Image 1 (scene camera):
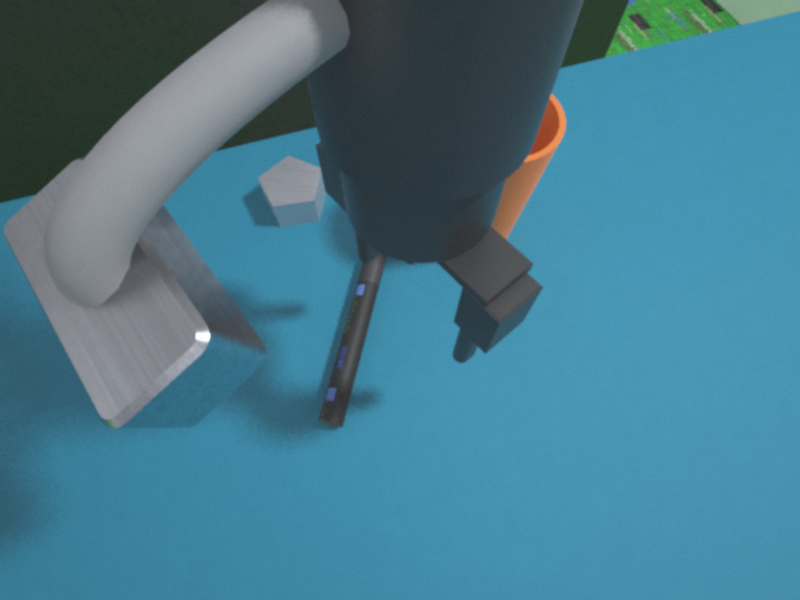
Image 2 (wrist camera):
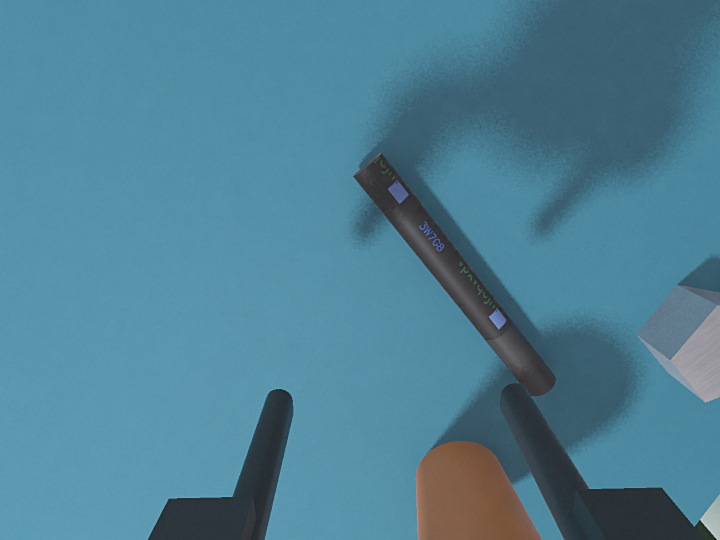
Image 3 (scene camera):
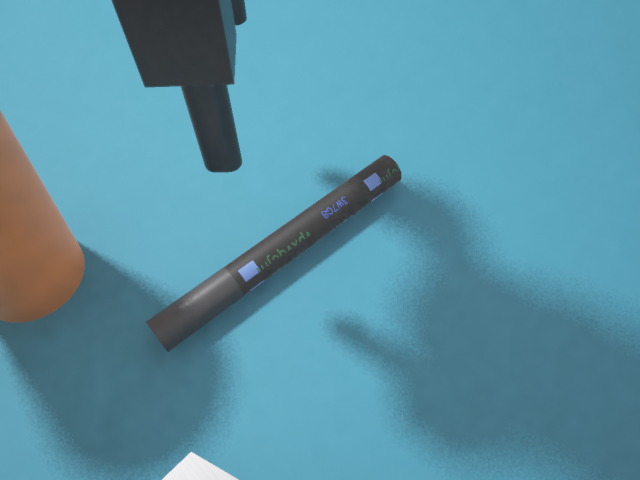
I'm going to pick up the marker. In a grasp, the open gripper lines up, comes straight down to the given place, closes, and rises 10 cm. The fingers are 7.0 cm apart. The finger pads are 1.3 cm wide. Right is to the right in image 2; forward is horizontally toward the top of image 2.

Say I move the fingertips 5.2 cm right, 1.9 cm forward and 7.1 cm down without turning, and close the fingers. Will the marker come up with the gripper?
Yes.

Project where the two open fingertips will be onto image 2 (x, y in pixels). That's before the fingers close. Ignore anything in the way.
(420, 281) and (566, 277)
